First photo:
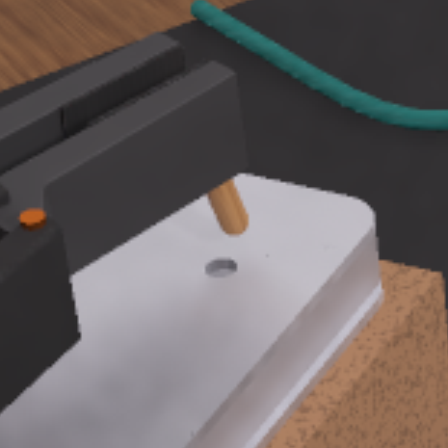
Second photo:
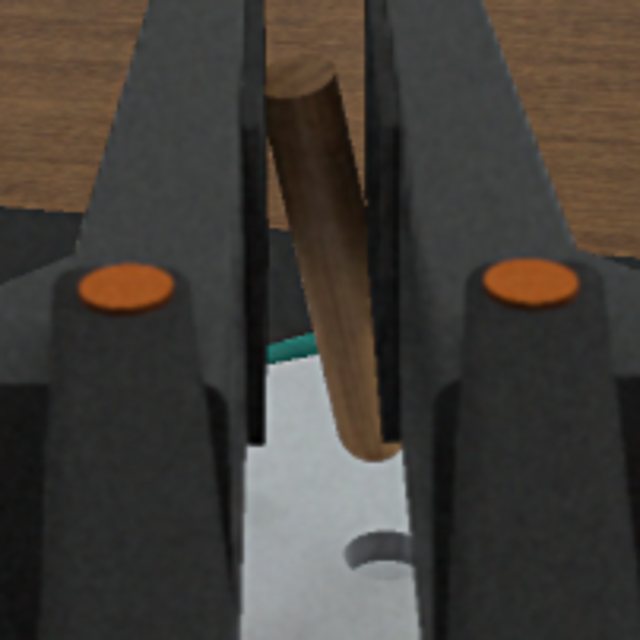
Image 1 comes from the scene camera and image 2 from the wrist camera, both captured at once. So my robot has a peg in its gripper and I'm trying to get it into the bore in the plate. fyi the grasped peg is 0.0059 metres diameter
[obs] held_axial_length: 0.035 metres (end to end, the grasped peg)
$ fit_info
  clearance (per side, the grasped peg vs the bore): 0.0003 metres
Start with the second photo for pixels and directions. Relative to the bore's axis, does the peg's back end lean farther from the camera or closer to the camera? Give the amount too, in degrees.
closer, 10°

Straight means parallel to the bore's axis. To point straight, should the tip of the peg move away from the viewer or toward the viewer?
toward

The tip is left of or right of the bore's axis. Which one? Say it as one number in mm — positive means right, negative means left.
-0.4

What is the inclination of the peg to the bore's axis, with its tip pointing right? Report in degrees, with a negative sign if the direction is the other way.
+10

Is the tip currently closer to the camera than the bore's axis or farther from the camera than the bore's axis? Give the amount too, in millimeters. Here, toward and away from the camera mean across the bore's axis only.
farther, 5.7 mm

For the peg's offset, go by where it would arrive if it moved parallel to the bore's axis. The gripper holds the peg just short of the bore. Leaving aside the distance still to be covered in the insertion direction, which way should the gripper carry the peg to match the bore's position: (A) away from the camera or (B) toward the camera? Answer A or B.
B
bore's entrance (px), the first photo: [220, 267]
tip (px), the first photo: [239, 232]
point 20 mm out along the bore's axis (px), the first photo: [208, 182]
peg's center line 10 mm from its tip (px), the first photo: [221, 191]
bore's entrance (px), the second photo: [386, 554]
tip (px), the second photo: [380, 452]
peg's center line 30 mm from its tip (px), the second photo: [307, 128]
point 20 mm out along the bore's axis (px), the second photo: [385, 313]
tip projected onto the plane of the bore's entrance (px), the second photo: [380, 512]
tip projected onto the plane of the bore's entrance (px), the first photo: [242, 254]

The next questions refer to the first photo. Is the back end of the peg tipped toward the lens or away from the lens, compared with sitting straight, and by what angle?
Away from the lens, 3°
